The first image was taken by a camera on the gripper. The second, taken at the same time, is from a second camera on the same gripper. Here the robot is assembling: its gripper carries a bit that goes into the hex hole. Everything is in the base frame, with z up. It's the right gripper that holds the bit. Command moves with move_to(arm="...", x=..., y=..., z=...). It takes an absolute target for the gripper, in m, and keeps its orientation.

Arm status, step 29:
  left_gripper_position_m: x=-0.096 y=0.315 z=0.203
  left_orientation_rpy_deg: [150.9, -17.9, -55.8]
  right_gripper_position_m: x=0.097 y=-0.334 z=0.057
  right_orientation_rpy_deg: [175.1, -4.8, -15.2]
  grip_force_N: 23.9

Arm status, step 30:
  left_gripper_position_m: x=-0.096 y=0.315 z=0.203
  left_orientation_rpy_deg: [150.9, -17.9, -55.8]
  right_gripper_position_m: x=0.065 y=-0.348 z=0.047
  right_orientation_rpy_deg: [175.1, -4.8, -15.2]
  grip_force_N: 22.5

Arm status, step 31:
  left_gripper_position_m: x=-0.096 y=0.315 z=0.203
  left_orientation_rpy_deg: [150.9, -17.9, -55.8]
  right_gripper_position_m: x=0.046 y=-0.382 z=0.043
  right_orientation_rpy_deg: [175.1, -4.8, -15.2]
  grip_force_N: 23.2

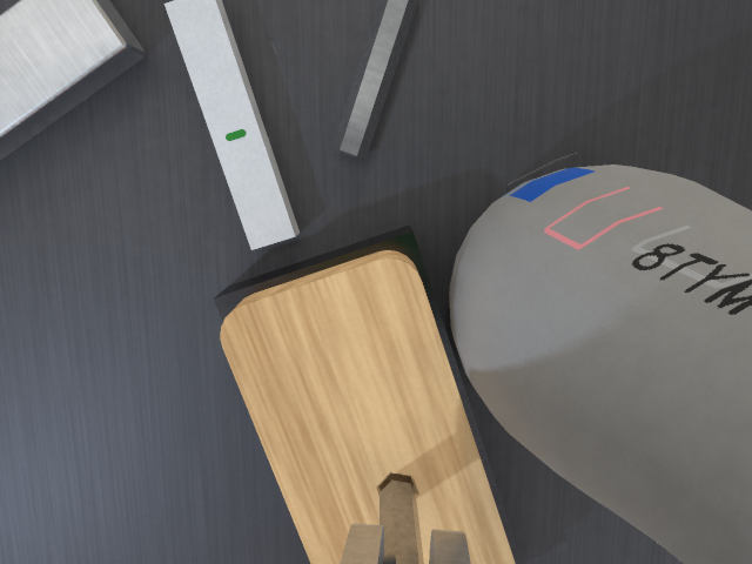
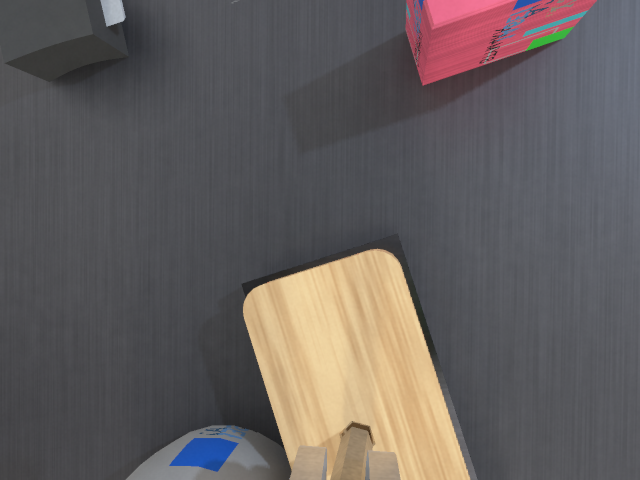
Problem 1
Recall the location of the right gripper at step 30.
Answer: x=0.065 y=-0.348 z=0.047

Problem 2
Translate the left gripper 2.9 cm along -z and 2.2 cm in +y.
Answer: move_to(arm="left", x=-0.096, y=0.337, z=0.174)
